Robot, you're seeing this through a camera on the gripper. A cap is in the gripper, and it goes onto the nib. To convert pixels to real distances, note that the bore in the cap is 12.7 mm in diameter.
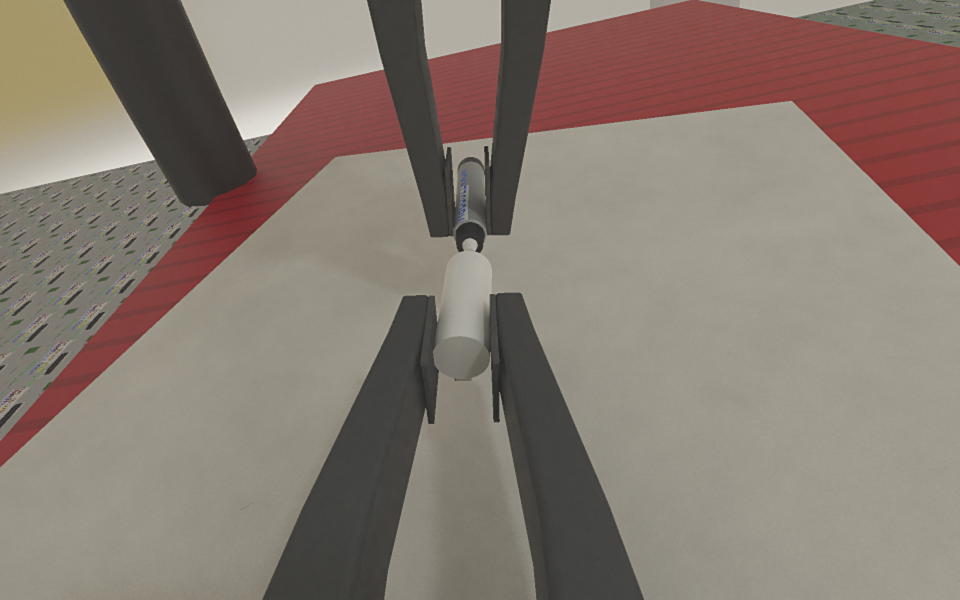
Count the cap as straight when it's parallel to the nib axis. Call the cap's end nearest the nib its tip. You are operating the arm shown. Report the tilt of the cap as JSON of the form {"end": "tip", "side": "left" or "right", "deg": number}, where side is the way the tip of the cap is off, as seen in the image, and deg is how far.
{"end": "tip", "side": "right", "deg": 2}

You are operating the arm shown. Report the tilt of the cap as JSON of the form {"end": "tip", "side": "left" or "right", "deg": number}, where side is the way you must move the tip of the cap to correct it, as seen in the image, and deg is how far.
{"end": "tip", "side": "left", "deg": 2}

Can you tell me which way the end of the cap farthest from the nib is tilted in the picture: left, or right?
Left

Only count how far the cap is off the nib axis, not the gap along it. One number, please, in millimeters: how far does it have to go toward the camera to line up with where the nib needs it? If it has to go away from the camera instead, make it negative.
-2 mm

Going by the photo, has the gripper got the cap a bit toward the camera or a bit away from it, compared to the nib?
A bit toward the camera, 2 mm.
